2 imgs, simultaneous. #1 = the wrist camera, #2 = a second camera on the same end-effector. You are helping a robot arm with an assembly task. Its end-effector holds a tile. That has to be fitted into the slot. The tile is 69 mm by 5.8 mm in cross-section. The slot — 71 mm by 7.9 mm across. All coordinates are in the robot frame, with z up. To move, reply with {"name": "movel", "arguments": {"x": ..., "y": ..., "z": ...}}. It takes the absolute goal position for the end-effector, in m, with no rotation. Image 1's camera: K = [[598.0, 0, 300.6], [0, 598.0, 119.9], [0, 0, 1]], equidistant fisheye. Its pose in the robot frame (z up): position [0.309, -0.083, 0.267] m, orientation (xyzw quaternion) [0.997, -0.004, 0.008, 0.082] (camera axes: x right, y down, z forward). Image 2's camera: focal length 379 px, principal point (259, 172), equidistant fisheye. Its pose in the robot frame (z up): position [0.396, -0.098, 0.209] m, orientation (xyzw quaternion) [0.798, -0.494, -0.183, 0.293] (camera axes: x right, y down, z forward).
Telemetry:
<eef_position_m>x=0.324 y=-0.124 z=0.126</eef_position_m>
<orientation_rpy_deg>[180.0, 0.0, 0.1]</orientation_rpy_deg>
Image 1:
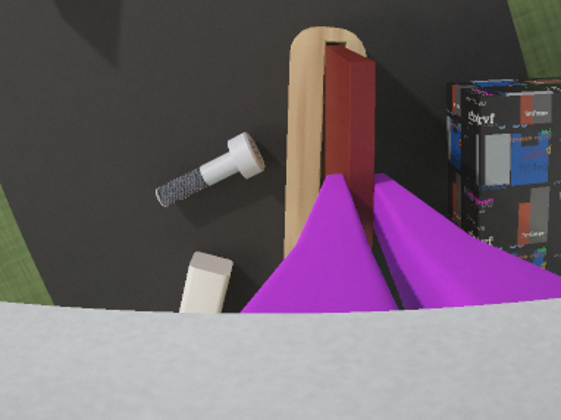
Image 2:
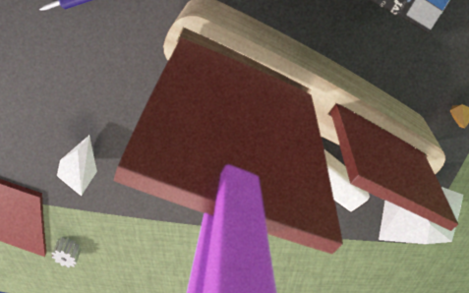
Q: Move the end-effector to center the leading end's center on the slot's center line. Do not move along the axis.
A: {"name": "movel", "arguments": {"x": 0.324, "y": -0.124, "z": 0.126}}
